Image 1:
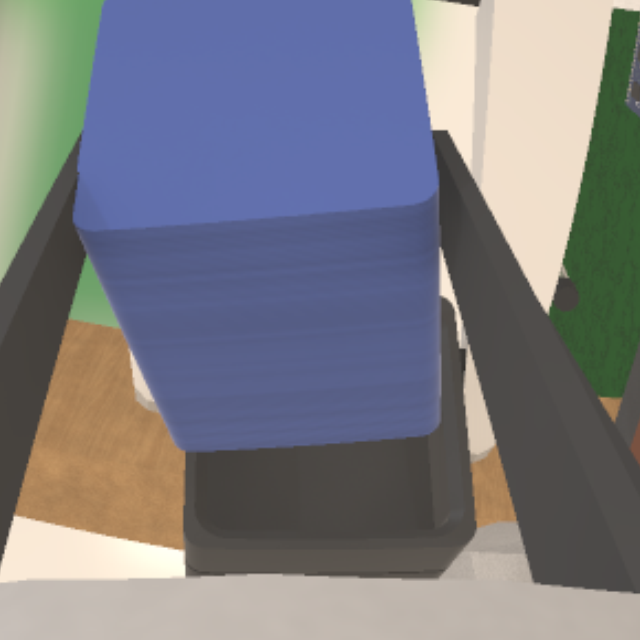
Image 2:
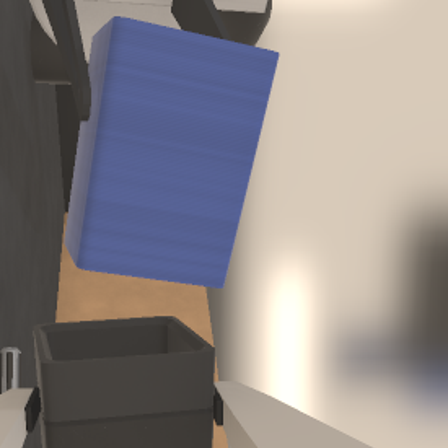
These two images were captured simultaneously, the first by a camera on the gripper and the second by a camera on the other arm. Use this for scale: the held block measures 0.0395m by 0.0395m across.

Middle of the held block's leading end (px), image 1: (302, 331)
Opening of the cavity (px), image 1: (328, 415)
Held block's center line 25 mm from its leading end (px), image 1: (283, 236)
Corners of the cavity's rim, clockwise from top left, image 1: (211, 309), (435, 312), (454, 525), (206, 526)
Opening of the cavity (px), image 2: (116, 336)
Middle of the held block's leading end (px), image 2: (138, 263)
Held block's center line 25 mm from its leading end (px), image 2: (155, 170)
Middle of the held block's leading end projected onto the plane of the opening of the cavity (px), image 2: (139, 339)
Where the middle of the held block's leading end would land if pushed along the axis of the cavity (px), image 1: (291, 387)

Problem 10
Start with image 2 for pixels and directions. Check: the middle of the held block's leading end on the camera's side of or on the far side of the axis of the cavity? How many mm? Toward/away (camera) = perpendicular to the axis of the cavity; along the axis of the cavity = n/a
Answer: 4 mm to the camera's side

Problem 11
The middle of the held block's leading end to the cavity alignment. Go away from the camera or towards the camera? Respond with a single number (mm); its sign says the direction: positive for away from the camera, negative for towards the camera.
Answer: 4

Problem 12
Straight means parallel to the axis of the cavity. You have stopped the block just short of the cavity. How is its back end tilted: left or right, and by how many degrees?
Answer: Right, 11°

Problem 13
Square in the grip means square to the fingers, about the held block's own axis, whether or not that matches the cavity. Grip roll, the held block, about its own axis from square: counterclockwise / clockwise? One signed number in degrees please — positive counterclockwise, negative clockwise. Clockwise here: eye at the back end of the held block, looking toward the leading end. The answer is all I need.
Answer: 0

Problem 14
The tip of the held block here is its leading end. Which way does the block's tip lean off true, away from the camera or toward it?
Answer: Away

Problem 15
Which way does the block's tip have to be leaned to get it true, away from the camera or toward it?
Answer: Toward
